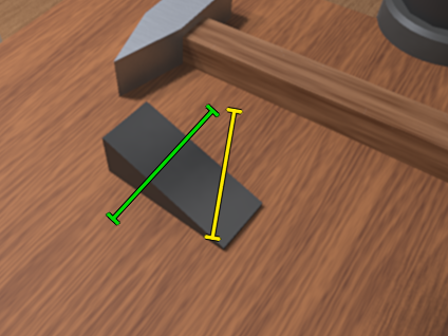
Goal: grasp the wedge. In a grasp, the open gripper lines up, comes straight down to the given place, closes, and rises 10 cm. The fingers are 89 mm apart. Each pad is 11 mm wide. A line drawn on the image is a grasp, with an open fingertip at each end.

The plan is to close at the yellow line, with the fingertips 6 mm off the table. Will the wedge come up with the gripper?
No.
